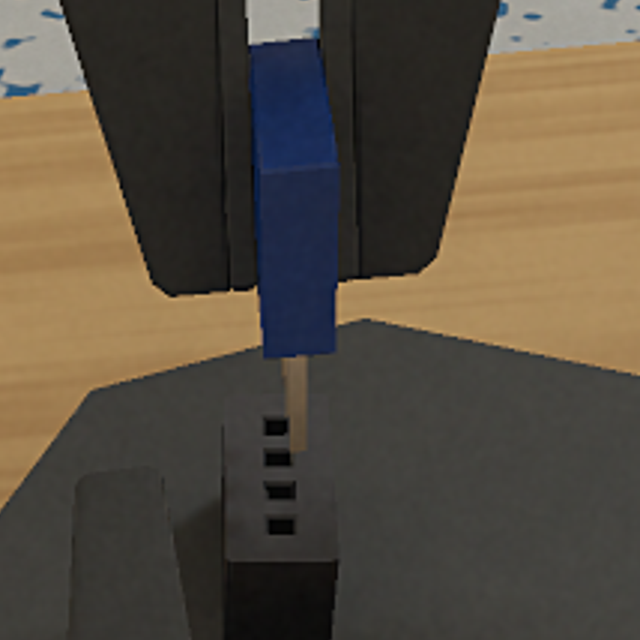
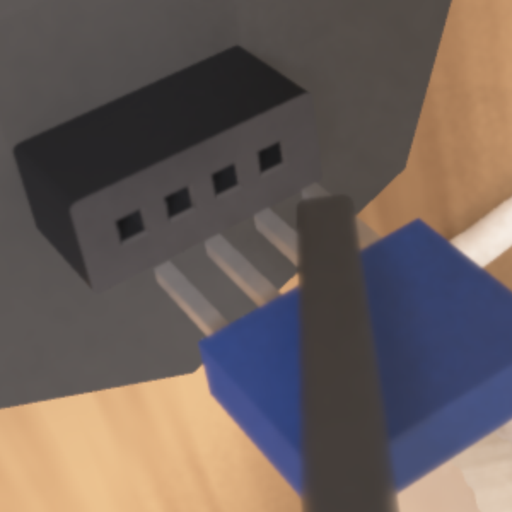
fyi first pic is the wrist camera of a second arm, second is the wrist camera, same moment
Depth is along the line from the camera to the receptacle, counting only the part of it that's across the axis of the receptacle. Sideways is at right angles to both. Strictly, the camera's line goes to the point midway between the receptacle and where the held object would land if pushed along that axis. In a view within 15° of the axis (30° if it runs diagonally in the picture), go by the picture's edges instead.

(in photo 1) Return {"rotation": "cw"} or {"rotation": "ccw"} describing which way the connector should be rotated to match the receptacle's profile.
{"rotation": "cw"}

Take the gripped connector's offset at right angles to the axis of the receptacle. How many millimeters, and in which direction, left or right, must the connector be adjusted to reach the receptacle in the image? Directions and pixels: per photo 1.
1 mm, left

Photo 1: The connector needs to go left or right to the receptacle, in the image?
Left

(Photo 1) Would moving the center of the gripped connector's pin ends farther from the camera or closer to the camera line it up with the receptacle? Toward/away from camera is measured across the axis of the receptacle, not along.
Closer

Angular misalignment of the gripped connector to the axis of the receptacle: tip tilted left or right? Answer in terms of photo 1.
Right

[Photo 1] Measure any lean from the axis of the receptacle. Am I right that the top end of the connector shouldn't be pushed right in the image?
No
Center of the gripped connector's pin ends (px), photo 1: (292, 396)
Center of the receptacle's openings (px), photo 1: (279, 473)
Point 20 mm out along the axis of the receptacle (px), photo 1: (290, 290)
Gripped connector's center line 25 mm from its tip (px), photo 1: (291, 141)
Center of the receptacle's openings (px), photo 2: (204, 192)
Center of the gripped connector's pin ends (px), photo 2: (237, 230)
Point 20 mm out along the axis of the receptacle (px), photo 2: (330, 301)
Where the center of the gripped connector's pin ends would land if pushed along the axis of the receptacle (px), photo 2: (191, 190)
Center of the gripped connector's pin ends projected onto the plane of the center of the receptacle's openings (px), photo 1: (287, 465)

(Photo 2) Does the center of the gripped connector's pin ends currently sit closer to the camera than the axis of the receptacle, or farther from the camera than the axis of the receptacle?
Closer
